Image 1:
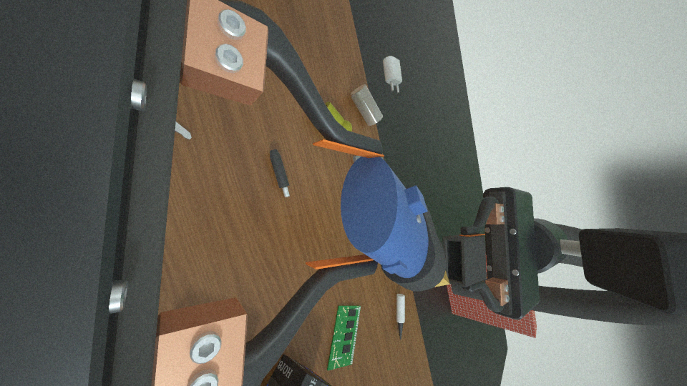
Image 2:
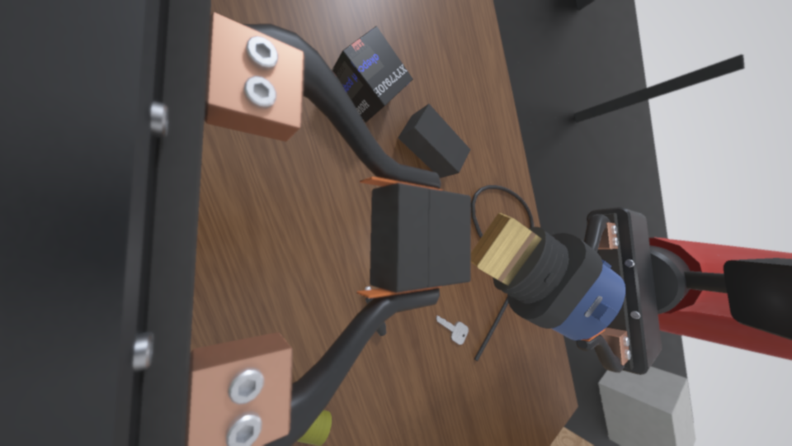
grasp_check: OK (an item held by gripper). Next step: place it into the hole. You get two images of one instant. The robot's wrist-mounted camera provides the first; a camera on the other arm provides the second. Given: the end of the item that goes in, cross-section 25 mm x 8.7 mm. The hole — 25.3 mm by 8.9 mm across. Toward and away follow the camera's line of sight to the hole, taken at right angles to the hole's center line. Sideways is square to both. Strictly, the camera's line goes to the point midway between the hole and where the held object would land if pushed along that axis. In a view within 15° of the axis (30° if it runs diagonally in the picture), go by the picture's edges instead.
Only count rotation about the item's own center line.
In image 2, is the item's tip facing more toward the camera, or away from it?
Toward

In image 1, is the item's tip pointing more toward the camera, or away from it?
Away

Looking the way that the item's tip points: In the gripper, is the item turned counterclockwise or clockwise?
Counterclockwise

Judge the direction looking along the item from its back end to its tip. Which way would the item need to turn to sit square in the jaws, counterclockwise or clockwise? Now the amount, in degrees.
Clockwise, 26°
